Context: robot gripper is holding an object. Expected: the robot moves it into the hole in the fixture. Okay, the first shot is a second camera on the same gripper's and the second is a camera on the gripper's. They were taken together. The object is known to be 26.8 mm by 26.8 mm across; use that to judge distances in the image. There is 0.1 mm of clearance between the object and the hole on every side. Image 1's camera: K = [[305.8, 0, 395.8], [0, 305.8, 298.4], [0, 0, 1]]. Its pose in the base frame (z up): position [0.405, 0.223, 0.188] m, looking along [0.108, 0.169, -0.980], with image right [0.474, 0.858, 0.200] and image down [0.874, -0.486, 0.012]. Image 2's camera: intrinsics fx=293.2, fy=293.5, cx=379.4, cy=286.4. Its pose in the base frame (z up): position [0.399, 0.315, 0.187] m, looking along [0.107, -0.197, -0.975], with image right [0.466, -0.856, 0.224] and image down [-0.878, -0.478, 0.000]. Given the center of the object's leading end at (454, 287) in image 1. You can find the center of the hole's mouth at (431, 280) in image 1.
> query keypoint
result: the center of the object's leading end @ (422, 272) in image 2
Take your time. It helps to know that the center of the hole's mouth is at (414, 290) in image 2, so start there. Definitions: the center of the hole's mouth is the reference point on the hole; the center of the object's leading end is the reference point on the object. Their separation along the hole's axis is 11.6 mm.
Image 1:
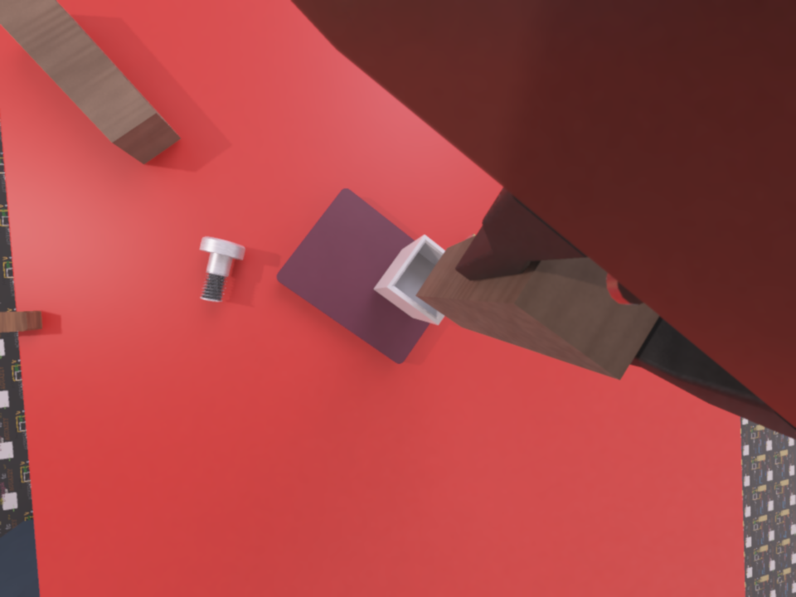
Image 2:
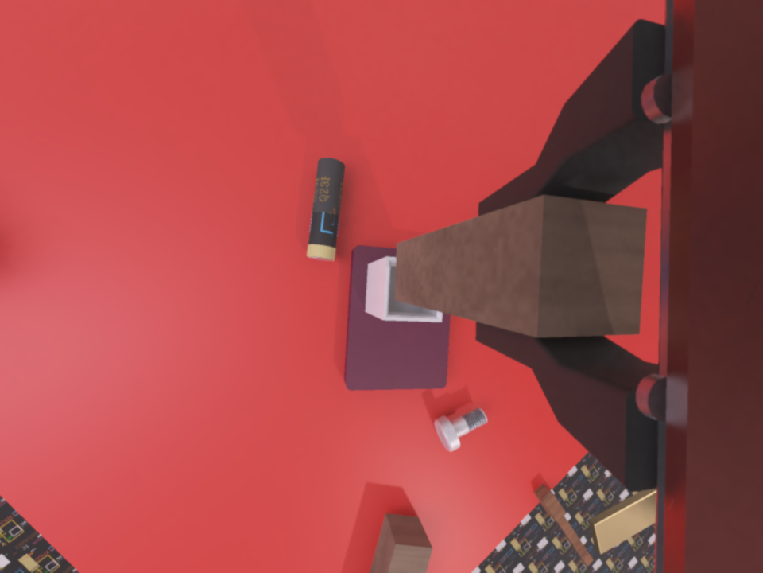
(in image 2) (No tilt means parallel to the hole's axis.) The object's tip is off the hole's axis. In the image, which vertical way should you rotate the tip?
Down
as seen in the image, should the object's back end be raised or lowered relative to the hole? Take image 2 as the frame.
it should be raised.
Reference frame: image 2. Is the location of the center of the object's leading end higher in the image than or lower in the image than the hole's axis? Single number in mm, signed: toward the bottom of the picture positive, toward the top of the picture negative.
-8.5
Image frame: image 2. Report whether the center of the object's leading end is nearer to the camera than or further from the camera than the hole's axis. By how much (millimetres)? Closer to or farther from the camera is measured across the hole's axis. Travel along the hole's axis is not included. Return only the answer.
0.1 mm nearer
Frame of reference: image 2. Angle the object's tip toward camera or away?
away
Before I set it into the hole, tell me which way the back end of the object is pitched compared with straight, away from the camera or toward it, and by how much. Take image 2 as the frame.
Away from the camera by 2°
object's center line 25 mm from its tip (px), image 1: (475, 287)
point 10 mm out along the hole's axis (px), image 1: (438, 279)
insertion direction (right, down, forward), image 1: [-0.20, -0.01, 0.98]
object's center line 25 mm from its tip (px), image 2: (447, 272)
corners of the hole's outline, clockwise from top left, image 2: (391, 262), (440, 266), (437, 316), (388, 315)
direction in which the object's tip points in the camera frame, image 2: [-0.26, -0.04, 0.96]
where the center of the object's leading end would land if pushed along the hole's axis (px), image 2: (414, 273)
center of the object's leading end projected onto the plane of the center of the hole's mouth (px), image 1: (445, 288)
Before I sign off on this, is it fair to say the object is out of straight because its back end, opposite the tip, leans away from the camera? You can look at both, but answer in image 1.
No
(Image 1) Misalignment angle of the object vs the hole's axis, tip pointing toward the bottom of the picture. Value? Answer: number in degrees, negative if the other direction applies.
-1
